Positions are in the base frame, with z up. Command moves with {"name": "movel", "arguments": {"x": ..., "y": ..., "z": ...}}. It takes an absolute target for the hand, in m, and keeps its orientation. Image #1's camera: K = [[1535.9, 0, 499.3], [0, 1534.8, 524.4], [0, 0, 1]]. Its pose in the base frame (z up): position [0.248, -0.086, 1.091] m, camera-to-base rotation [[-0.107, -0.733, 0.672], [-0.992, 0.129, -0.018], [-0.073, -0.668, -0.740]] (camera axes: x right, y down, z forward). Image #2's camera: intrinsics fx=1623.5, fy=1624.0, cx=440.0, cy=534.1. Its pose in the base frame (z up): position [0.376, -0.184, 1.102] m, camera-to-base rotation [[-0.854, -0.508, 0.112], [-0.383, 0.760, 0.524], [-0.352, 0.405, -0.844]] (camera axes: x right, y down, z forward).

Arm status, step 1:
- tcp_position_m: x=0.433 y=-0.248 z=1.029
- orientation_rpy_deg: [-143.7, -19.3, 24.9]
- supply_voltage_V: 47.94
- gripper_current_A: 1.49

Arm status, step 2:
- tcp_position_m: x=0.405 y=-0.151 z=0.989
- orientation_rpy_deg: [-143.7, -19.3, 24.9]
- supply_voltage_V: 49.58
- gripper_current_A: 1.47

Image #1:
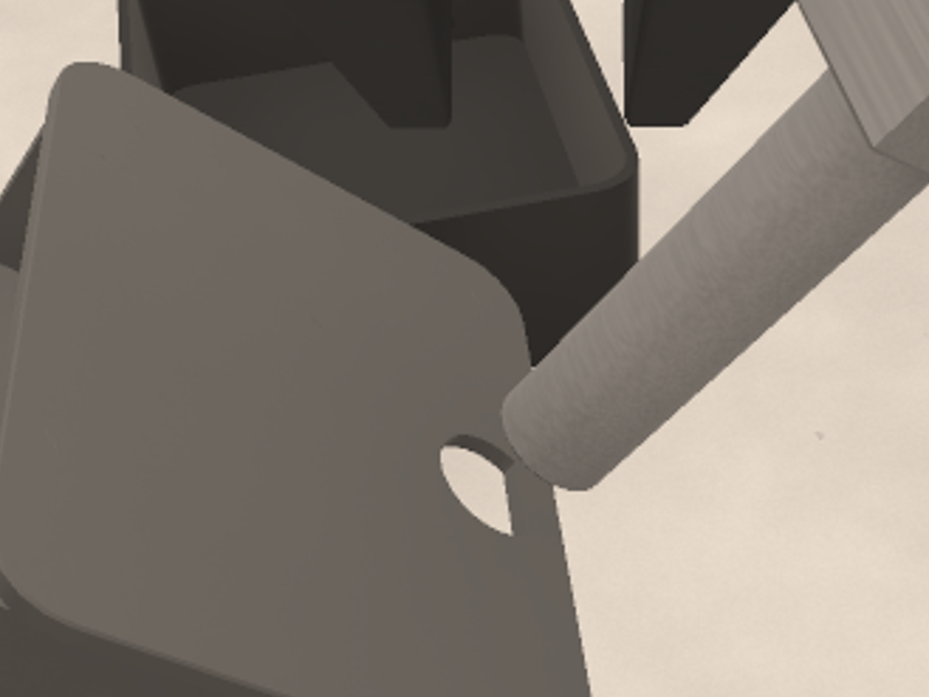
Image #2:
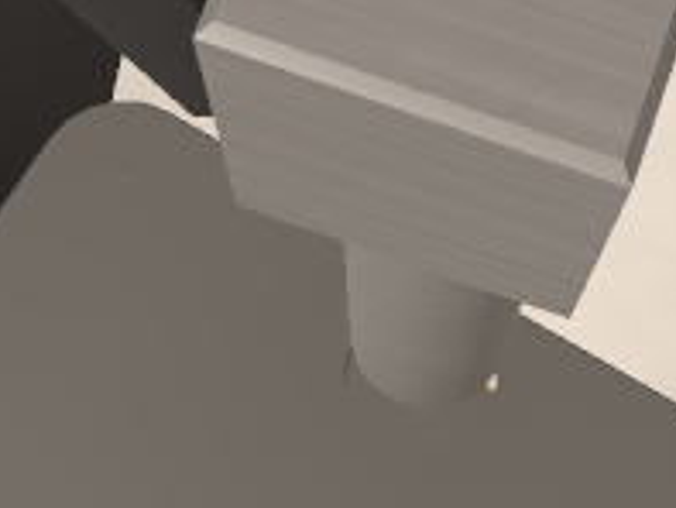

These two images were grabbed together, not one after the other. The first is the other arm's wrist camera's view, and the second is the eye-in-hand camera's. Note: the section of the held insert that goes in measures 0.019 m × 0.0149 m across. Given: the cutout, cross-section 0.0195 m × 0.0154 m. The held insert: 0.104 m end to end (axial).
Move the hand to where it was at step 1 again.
{"name": "movel", "arguments": {"x": 0.433, "y": -0.248, "z": 1.029}}

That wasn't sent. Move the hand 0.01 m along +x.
{"name": "movel", "arguments": {"x": 0.415, "y": -0.151, "z": 0.989}}
